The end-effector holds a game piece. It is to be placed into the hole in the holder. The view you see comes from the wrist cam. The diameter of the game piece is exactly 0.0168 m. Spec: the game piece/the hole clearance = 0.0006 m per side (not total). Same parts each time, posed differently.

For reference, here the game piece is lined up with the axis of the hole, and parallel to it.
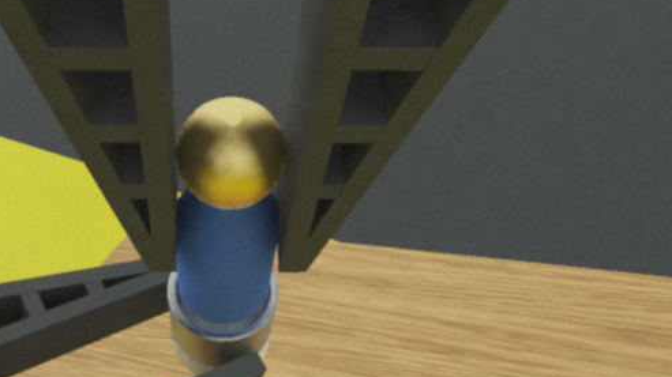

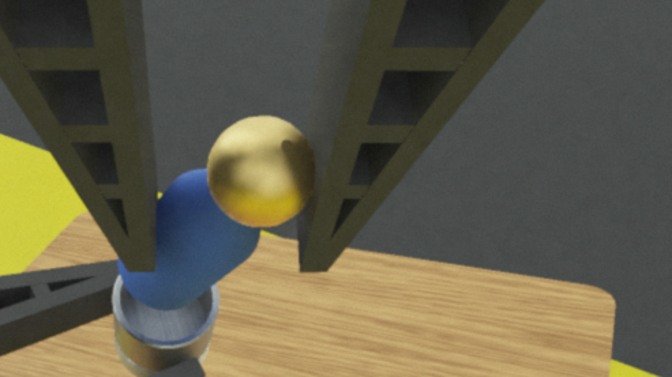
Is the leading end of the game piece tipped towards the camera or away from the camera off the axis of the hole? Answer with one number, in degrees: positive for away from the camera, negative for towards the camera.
3.9
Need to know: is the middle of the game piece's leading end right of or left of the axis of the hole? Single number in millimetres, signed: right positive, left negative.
-1.5
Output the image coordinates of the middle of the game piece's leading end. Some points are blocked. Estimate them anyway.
(161, 267)
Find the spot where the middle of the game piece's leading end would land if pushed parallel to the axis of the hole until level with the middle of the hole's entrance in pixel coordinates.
(159, 288)
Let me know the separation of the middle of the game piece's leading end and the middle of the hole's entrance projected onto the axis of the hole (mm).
9.2

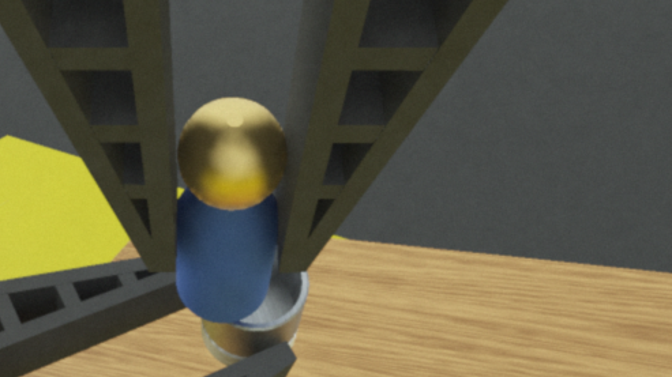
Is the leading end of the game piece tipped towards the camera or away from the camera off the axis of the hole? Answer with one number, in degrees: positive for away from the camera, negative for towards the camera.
0.3
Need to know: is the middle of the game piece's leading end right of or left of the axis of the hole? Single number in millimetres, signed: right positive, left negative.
-6.0
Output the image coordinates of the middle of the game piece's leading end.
(222, 282)
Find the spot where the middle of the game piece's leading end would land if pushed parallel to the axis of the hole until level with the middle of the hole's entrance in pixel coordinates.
(221, 293)
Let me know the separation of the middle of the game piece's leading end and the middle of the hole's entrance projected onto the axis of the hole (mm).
4.7

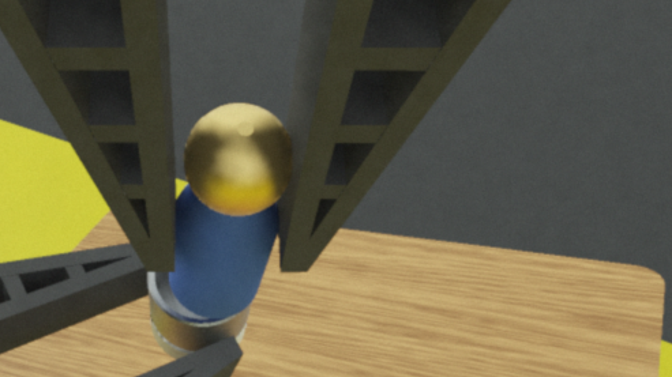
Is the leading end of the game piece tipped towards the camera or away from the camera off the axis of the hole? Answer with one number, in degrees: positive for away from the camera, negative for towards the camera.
1.5
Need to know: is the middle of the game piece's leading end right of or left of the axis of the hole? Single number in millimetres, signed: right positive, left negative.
2.3
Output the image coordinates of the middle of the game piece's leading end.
(214, 276)
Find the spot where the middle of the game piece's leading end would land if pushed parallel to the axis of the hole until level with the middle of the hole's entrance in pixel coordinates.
(213, 286)
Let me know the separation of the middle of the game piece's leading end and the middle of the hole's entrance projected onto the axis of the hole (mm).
4.2

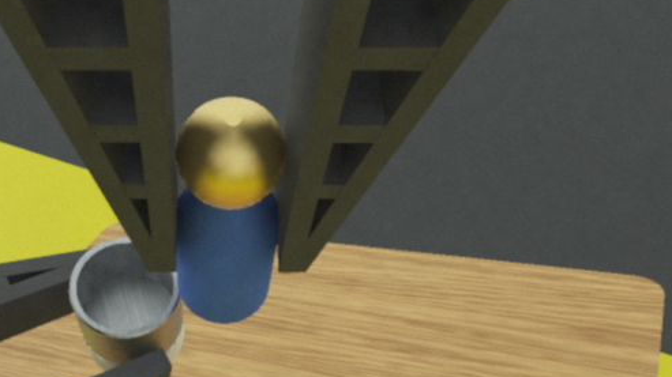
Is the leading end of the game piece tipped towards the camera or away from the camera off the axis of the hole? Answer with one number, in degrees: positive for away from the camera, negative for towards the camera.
0.0
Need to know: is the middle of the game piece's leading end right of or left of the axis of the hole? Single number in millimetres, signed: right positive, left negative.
18.0
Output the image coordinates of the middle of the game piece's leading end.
(223, 283)
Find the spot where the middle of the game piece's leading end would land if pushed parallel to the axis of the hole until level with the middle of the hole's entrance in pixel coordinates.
(223, 283)
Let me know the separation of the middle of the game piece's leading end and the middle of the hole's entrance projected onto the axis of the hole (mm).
0.1

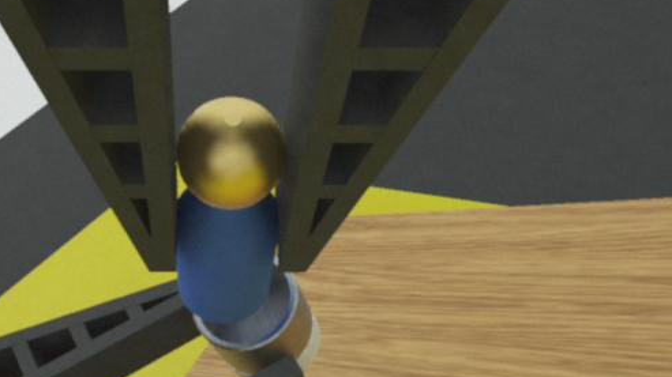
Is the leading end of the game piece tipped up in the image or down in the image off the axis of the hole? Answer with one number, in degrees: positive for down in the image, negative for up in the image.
0.3
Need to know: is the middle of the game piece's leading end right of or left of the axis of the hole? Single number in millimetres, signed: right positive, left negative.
-2.2
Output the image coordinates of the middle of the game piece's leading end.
(223, 283)
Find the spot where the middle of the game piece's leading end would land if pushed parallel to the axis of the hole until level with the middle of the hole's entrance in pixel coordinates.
(231, 294)
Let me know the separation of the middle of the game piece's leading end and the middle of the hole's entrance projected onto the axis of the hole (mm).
5.4

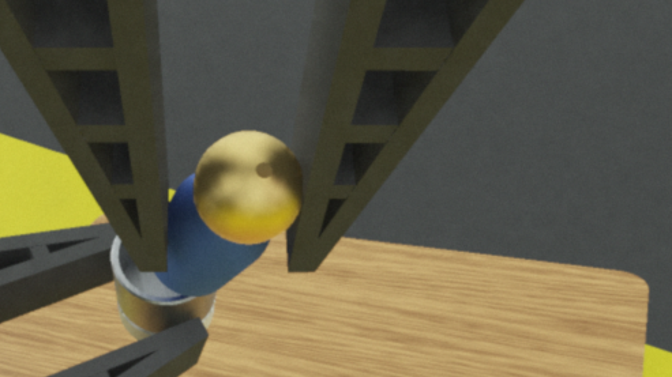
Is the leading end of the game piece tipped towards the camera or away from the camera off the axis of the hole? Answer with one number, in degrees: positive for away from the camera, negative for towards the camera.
15.4
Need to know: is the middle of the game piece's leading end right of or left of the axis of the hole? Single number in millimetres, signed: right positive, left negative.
5.0
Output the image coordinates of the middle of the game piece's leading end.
(193, 252)
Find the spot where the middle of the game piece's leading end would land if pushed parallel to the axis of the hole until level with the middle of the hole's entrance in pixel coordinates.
(192, 259)
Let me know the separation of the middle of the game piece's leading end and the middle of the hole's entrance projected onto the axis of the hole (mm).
2.6
